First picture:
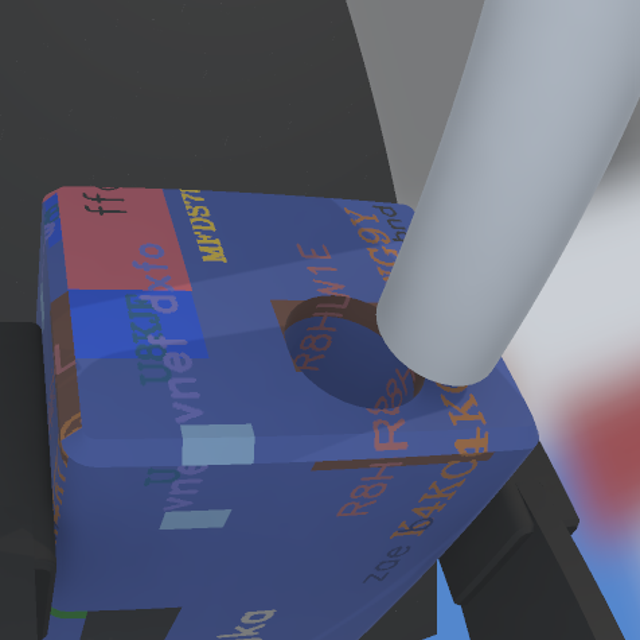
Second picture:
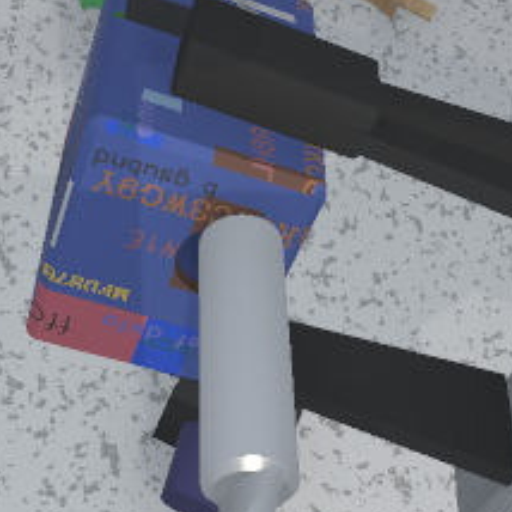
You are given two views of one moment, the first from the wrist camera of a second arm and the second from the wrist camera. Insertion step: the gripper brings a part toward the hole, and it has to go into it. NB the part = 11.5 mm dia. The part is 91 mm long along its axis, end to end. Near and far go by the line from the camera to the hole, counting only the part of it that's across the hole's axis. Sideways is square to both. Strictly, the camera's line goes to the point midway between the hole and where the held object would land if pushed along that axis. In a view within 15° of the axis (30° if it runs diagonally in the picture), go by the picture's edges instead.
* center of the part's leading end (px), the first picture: (433, 339)
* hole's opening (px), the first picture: (356, 348)
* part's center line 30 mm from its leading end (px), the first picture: (574, 15)
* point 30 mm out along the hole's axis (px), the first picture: (489, 9)
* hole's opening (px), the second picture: (219, 264)
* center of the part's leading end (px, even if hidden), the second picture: (240, 240)
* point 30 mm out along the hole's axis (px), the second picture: (214, 421)
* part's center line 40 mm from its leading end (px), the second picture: (250, 484)
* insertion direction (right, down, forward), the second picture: [0.00, -0.74, 0.67]
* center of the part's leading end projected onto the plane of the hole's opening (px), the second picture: (240, 231)
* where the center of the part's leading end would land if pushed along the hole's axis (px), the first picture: (424, 355)
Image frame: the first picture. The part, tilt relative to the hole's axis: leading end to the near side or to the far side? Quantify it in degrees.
far side, 5.5 degrees
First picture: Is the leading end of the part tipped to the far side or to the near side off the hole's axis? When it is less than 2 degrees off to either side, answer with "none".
far side
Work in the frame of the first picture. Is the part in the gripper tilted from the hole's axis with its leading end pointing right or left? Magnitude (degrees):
right, 0.6 degrees
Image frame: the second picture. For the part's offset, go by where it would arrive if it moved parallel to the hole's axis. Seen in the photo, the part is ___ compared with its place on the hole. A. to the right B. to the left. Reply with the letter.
A
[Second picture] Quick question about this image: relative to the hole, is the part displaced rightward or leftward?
It's displaced rightward.
